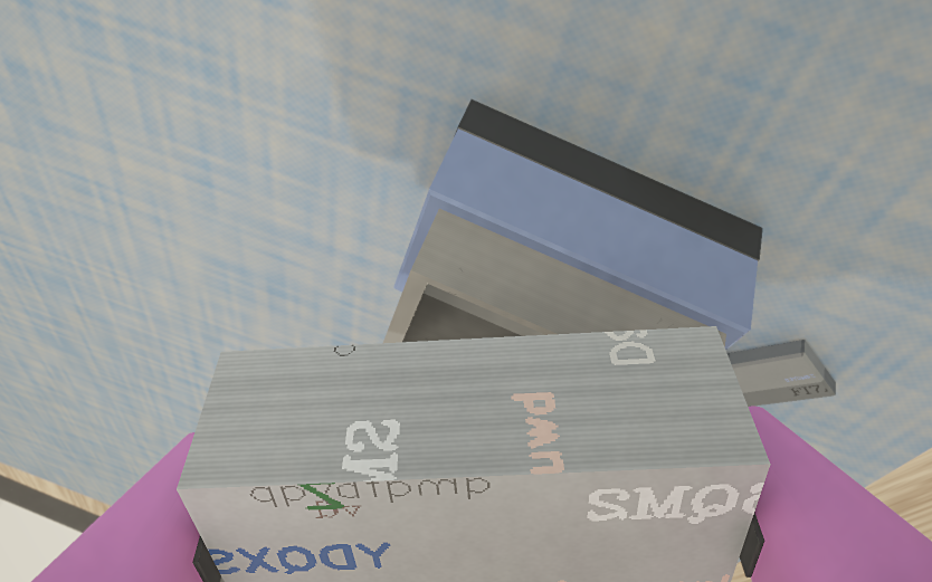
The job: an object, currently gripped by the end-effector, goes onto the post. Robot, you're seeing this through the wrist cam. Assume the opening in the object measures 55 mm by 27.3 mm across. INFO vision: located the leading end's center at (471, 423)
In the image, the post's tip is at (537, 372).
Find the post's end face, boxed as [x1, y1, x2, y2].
[381, 270, 717, 458]

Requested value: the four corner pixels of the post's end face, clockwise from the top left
(410, 270), (717, 403), (643, 458), (381, 345)

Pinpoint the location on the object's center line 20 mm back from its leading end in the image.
(475, 559)

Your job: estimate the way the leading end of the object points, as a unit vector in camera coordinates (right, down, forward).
[0.00, -0.65, 0.76]

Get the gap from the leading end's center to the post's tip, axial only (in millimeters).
22.9 mm

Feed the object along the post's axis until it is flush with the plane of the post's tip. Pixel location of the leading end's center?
(515, 294)

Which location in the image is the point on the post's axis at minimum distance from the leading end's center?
(501, 493)

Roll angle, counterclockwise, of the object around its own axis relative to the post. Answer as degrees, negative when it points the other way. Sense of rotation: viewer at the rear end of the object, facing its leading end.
21

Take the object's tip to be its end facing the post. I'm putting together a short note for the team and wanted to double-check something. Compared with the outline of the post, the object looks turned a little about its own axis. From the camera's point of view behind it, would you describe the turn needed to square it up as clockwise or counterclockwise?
Clockwise

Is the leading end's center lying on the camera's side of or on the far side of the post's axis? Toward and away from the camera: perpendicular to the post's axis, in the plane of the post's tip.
camera's side

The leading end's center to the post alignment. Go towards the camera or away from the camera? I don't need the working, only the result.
away

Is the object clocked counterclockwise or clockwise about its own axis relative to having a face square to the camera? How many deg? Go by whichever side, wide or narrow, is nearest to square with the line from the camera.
counterclockwise, 2°

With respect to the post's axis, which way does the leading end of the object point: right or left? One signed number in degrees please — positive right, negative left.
-16

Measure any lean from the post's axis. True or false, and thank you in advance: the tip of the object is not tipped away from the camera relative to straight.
False

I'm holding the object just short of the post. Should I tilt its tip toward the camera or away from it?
Toward the camera.

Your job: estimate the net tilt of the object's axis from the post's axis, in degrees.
22°
